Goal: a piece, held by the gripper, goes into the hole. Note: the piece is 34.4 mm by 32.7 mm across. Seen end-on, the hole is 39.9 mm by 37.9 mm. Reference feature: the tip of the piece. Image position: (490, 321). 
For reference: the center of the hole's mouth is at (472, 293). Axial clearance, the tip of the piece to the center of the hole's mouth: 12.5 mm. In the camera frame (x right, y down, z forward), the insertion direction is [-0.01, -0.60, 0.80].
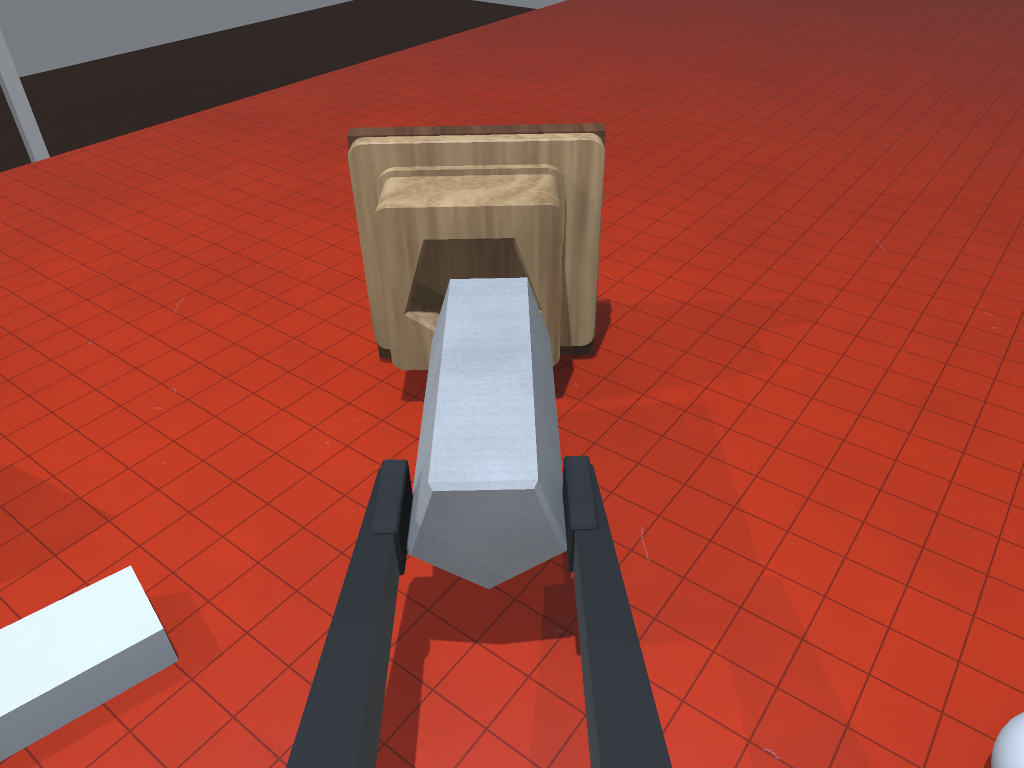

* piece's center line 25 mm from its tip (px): (489, 372)
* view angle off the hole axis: 30°
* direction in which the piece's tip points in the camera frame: [-0.01, -0.60, 0.80]
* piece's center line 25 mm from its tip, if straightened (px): (489, 371)
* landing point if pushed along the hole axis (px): (491, 298)
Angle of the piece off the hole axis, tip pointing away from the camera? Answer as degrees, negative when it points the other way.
0
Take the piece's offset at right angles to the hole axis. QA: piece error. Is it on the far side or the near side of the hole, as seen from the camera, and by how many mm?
Far side, 1.5 mm
